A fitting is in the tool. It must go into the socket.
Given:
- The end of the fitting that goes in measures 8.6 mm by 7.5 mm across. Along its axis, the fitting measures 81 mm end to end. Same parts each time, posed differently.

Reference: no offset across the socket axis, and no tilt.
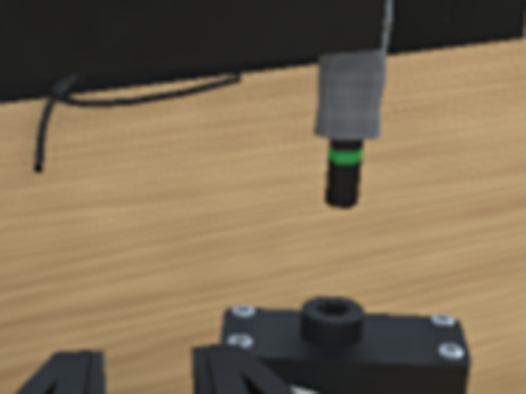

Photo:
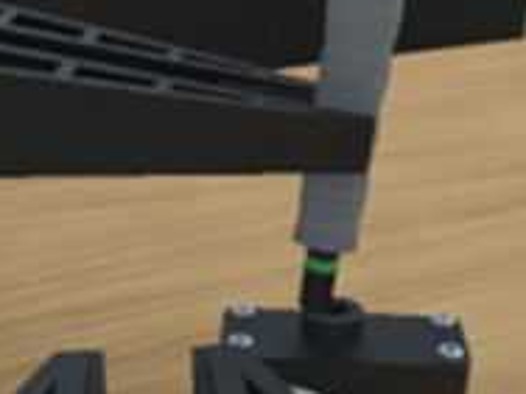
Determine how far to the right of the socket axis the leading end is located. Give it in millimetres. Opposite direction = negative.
-4.9
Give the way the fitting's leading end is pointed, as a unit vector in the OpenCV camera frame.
[-0.10, 0.85, 0.51]
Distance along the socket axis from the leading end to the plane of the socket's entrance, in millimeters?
4.9 mm

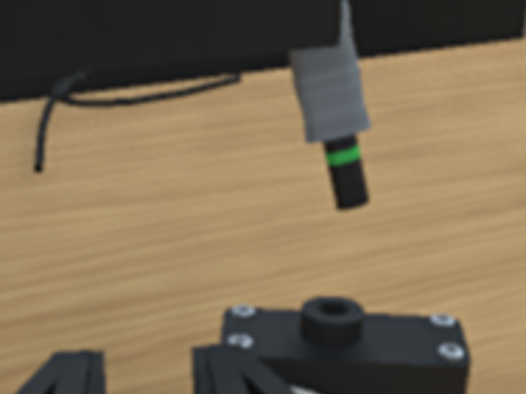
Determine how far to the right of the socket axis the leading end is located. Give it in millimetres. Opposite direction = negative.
3.1
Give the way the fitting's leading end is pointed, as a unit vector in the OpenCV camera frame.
[0.25, 0.91, 0.33]
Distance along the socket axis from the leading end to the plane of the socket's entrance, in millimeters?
29.9 mm

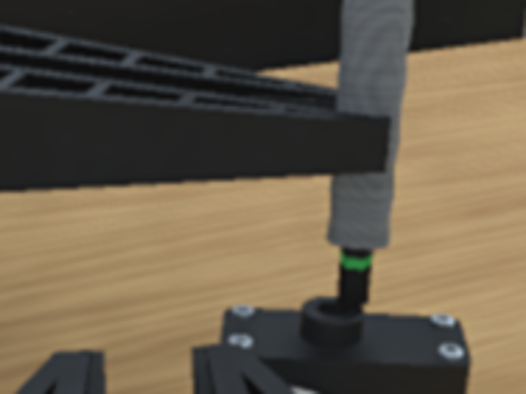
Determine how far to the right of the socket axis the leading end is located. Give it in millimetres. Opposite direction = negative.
5.0
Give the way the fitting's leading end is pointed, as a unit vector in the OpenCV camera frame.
[0.00, 0.84, 0.54]
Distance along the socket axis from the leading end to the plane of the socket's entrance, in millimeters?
0.9 mm

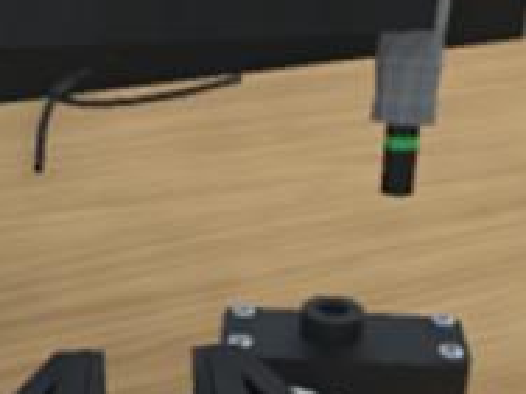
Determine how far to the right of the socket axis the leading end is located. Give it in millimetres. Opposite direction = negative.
13.7
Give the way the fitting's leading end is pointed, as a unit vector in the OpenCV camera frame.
[-0.03, 0.92, 0.38]
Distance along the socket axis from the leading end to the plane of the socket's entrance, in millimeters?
31.0 mm

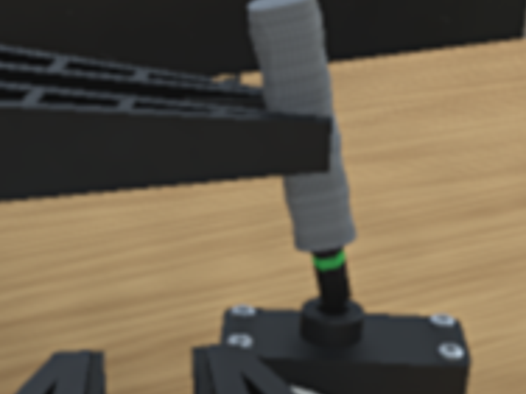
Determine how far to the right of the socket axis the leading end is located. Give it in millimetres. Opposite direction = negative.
0.8
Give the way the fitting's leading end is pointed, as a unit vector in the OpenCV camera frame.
[0.23, 0.80, 0.56]
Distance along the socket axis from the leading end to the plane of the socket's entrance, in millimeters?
1.4 mm
